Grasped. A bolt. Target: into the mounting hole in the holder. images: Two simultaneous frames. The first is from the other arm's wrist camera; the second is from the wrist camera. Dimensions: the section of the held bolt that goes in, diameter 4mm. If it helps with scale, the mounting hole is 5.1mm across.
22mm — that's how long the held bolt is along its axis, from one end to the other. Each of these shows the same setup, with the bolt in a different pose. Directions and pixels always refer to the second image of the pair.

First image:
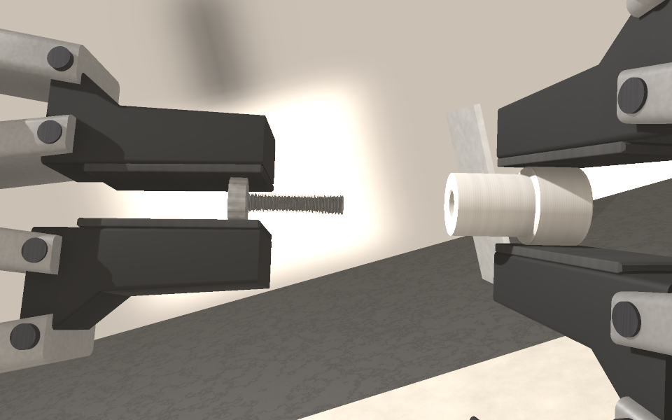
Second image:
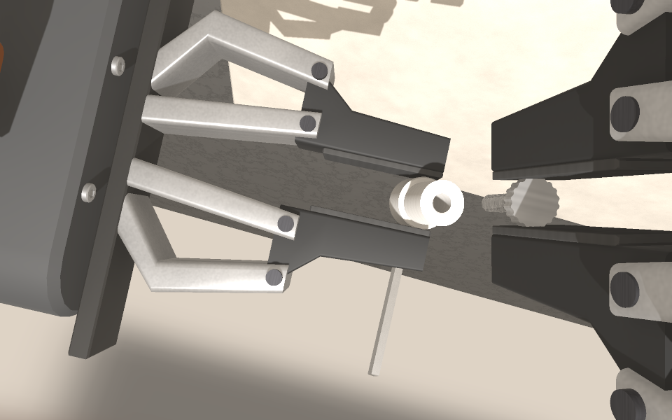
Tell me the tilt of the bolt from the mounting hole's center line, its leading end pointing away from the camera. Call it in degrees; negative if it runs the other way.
4
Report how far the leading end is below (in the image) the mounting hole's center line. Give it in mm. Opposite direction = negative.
0.1
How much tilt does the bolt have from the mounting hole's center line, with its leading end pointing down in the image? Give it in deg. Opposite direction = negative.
0
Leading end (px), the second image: (489, 203)
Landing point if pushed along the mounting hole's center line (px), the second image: (453, 203)

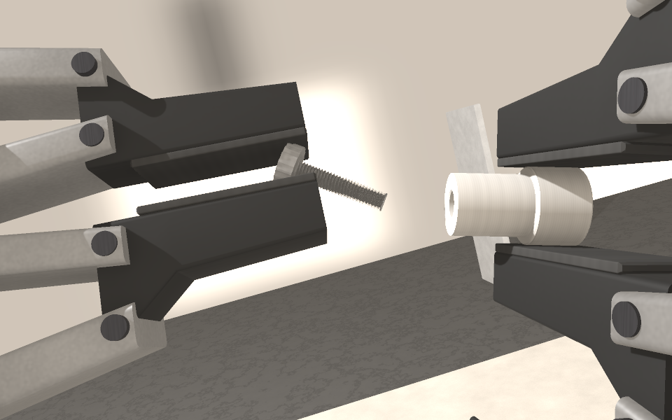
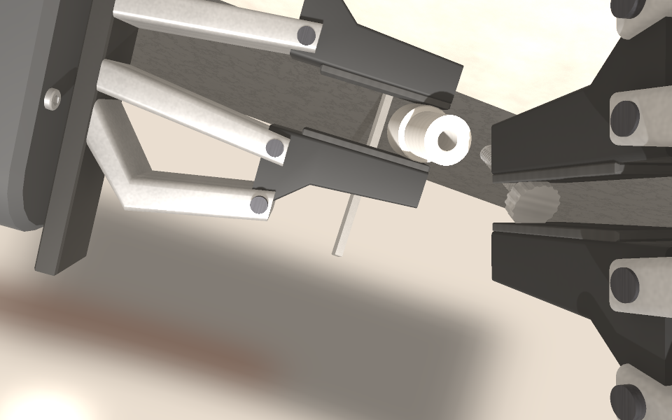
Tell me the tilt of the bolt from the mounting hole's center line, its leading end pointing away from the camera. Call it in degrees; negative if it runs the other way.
-5
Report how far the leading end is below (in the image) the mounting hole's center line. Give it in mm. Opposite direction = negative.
0.2
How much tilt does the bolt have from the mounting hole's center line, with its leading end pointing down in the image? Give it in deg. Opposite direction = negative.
-20
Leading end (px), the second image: (488, 152)
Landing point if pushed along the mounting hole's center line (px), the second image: (463, 145)

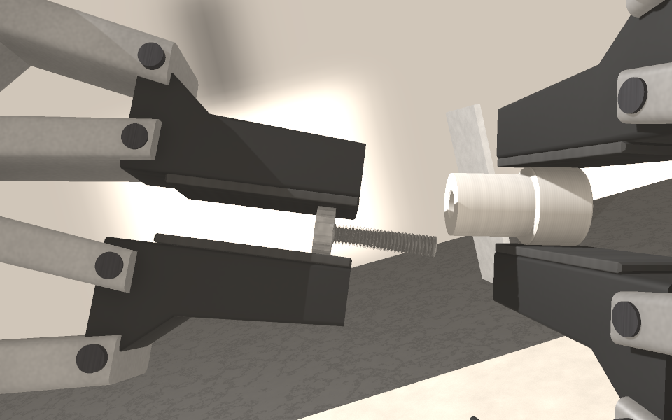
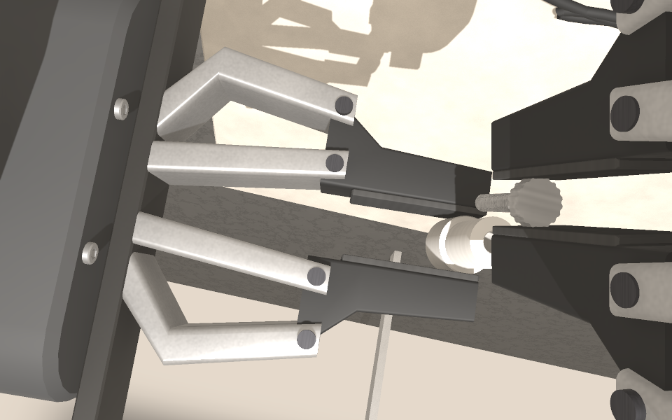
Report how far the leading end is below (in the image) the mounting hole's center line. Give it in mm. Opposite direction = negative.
-9.3
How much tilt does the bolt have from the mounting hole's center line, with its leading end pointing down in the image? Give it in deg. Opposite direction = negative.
-6
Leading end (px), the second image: (482, 202)
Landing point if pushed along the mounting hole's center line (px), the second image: (474, 204)

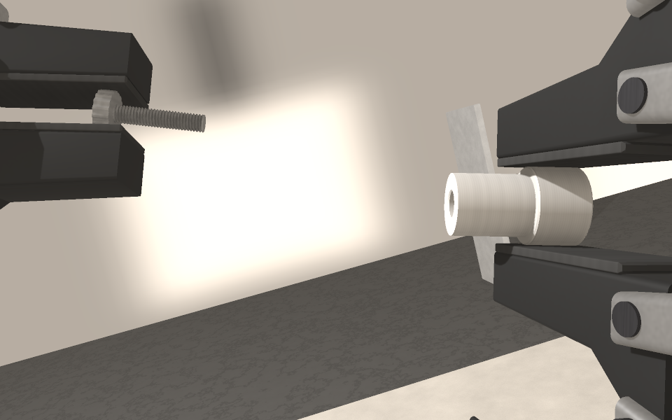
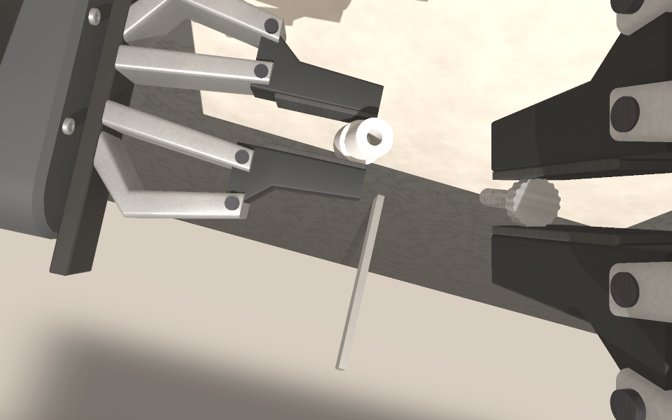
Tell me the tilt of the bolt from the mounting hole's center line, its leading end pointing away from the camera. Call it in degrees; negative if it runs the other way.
5
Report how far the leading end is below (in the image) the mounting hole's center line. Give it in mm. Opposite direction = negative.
20.6
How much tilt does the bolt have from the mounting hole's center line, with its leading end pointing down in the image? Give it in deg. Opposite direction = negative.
-3
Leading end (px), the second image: (487, 196)
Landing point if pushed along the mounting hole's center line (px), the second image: (406, 199)
